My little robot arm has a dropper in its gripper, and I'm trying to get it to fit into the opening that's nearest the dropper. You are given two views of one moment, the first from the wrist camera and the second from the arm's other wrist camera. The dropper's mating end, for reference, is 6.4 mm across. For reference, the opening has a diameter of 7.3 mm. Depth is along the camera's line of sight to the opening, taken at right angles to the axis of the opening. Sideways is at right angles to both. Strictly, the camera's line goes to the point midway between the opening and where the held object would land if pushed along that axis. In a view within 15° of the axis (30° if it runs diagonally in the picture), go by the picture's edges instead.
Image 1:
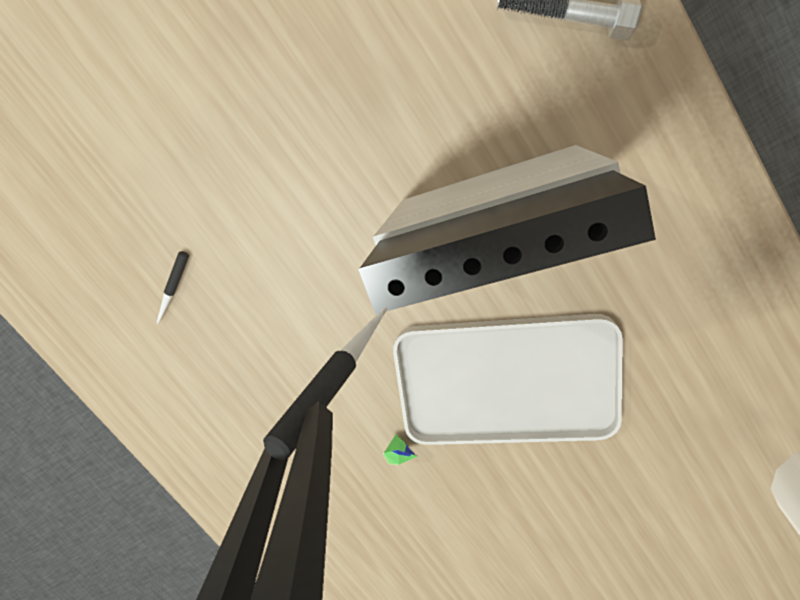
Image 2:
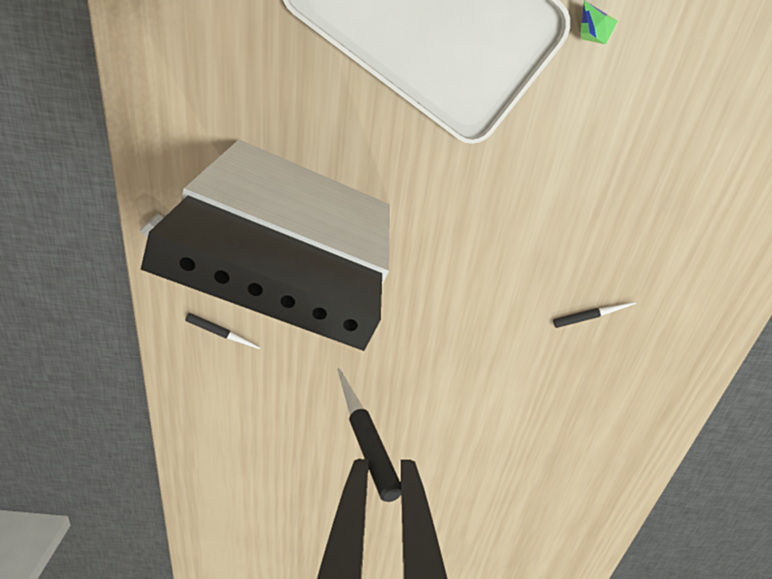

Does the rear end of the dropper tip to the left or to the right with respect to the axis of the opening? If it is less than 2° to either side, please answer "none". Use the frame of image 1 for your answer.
Left
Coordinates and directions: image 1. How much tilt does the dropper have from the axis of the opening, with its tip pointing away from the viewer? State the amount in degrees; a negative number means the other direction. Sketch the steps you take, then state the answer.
If it were straight, the dropper would be seen about 24° from end-on
It's seen about 43° from end-on
Its rear end leans 43 - 24 = 19° away from the viewer, so its tip points toward the viewer
=> -19
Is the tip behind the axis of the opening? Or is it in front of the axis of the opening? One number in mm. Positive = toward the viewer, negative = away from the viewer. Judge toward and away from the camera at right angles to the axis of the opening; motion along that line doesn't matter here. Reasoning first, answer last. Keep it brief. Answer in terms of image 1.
Image 1: tip at (385, 308), opening at (396, 287)
Image 2: tip at (338, 368), opening at (350, 325)
Let g be the gap along the axis, d the offset away from image 1's camera, and s the offset to the right in image 1
s ≈ -0.3 mm
In image 1 it looks 8.1 mm out along the axis: 0.36 g + 0.93 d = 8.1
In image 2 it looks 19.3 mm out along the axis: 0.57 g - 0.44 d - 0.7 s = 19.3
Solving: g = 31.0 mm, d = -3.3 mm
=> 3.3
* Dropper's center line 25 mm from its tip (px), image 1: (352, 351)
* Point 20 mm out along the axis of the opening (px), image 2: (347, 350)
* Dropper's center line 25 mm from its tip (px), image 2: (355, 408)
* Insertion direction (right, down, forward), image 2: [0.01, -0.50, 0.87]
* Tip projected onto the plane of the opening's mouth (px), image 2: (344, 327)
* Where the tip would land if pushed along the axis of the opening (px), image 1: (398, 280)
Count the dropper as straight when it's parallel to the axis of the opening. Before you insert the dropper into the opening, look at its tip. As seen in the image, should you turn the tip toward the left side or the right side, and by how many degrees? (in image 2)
The right side, 20 degrees
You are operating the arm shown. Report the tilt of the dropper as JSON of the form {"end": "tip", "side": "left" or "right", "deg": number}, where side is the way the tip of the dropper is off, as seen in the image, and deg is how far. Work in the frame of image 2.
{"end": "tip", "side": "left", "deg": 20}
